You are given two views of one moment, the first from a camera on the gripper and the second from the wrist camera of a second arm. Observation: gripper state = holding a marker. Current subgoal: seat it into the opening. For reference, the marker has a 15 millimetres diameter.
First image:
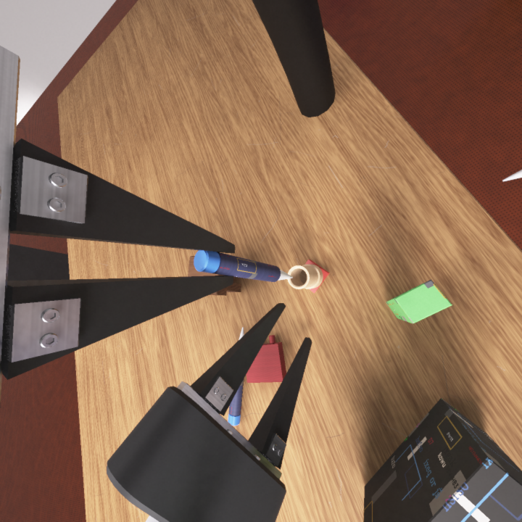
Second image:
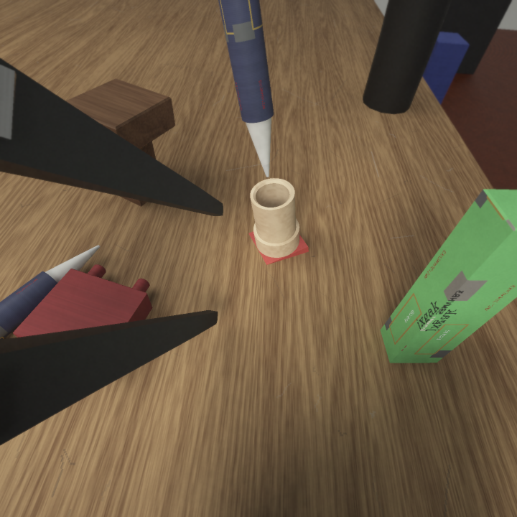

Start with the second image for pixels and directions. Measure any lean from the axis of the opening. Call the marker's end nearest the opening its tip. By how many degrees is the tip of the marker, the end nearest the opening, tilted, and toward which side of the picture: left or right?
2° to the right
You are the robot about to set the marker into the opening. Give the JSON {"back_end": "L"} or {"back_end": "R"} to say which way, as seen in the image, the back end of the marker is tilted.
{"back_end": "L"}
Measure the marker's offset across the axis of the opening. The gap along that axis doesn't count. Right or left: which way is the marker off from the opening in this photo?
It's off to the left.
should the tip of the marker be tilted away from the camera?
yes
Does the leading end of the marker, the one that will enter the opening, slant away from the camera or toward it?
toward
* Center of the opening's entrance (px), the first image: (298, 277)
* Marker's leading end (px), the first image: (292, 277)
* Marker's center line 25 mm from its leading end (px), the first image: (278, 274)
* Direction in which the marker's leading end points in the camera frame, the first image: [0.63, 0.15, 0.76]
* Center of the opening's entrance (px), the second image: (272, 193)
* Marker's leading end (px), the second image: (267, 176)
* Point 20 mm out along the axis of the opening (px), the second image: (268, 164)
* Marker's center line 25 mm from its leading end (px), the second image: (260, 130)
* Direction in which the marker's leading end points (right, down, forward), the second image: [0.16, 0.70, 0.69]
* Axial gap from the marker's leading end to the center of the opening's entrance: 11.4 mm
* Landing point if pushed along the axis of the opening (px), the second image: (269, 192)
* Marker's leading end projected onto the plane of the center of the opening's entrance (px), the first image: (296, 277)
